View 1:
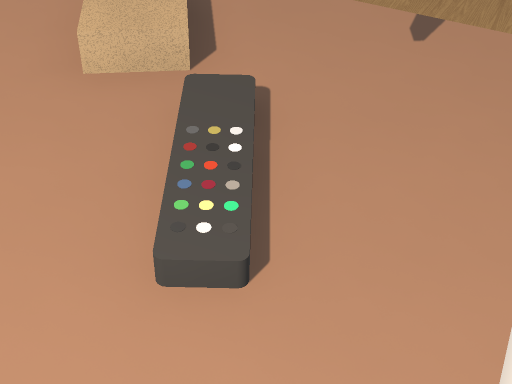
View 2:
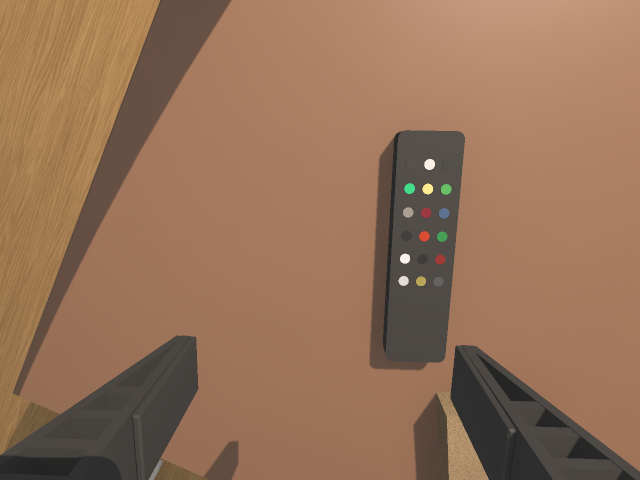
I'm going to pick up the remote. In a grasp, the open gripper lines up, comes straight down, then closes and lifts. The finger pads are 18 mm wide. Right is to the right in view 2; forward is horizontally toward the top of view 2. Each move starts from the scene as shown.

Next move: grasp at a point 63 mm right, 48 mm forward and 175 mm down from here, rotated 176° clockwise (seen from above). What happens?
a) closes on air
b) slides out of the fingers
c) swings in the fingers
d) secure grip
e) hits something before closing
d

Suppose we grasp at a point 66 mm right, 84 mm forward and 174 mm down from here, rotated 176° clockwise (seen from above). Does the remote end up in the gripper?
No

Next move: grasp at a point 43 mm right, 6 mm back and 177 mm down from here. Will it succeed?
No.

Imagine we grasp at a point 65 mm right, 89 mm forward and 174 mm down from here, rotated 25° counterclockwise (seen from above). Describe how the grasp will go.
A finger catches its edge, and pushes it aside.

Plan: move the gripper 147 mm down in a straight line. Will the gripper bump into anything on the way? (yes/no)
no

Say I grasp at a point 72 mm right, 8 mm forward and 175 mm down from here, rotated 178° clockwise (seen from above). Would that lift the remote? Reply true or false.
true

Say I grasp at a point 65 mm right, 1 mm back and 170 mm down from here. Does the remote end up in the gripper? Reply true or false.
true

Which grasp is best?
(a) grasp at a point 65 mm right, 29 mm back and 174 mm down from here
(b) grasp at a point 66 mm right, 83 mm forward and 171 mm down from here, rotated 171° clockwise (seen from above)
(a)

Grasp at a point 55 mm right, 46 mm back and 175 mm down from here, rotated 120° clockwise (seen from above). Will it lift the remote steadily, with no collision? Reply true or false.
false

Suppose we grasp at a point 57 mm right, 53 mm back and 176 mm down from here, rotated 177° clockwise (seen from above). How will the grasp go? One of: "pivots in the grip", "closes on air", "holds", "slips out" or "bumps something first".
holds

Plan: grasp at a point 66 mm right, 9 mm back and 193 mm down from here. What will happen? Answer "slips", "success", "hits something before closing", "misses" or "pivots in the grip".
hits something before closing
